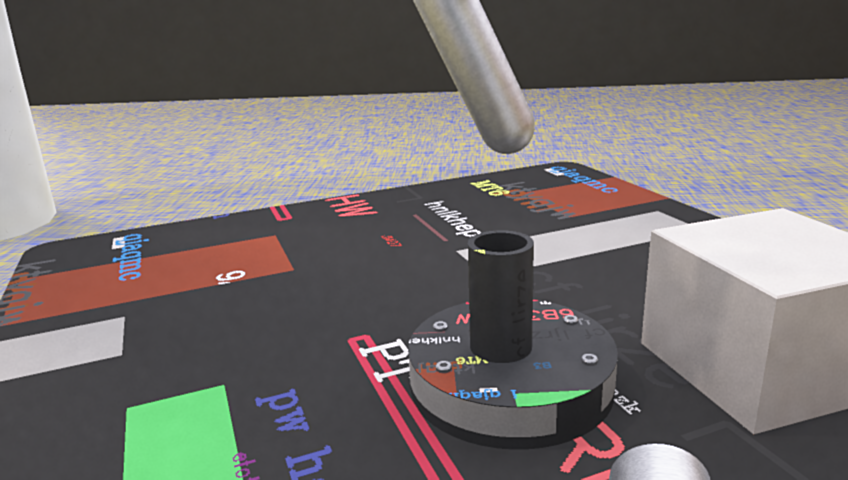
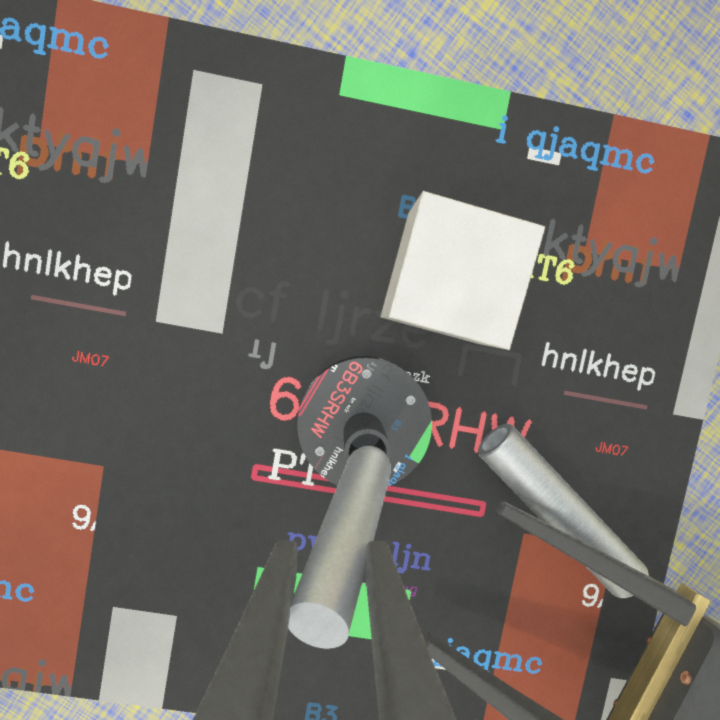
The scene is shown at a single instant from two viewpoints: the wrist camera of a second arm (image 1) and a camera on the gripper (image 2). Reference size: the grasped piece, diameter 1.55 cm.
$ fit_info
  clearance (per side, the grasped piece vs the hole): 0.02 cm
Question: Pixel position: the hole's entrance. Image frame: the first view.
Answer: (500, 242)
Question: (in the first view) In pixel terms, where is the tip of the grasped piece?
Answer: (518, 150)
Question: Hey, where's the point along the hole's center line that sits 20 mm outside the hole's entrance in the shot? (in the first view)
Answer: (500, 177)
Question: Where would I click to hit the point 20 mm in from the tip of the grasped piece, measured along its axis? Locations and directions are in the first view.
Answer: (488, 87)
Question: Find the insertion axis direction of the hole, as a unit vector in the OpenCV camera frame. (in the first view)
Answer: [0.05, 0.93, 0.37]
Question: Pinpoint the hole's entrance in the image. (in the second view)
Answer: (367, 452)
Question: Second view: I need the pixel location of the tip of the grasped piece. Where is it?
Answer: (372, 455)
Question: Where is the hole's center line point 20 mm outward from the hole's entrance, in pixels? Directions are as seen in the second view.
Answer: (370, 467)
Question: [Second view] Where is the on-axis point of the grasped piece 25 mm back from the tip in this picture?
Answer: (357, 503)
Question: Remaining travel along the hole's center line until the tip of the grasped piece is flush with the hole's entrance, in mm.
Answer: 27 mm
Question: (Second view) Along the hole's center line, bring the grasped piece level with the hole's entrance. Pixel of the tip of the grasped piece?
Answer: (368, 437)
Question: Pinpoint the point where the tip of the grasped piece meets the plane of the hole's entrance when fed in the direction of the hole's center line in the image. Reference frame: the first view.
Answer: (518, 237)
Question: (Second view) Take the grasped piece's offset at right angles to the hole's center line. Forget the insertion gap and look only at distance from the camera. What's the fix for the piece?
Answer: Move it away from the camera.
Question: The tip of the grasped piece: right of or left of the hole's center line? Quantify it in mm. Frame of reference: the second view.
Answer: Right, 2 mm
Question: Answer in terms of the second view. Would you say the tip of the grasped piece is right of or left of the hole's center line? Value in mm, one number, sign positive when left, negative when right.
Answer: -2
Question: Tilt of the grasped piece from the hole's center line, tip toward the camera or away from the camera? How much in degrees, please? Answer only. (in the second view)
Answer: Toward, 17°
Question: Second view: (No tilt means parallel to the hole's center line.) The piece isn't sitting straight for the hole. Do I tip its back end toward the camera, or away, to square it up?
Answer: Toward
